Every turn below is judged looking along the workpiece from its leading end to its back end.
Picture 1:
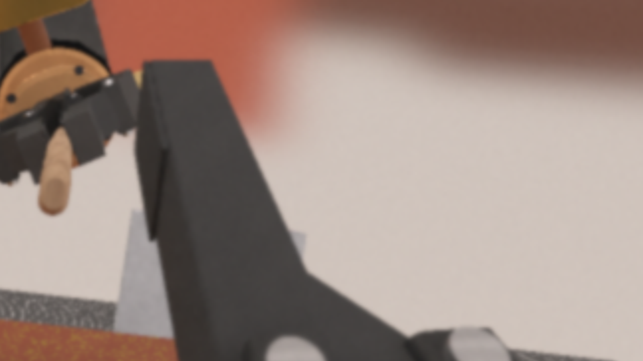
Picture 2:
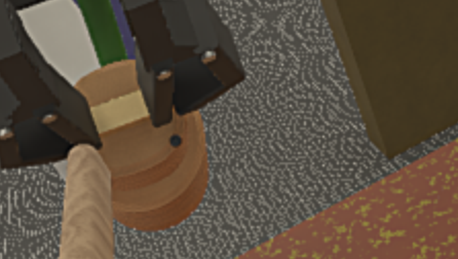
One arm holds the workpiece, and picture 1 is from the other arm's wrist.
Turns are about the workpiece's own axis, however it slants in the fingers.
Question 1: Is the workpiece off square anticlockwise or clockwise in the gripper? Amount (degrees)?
clockwise, 32°
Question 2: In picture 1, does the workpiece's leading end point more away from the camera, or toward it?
toward
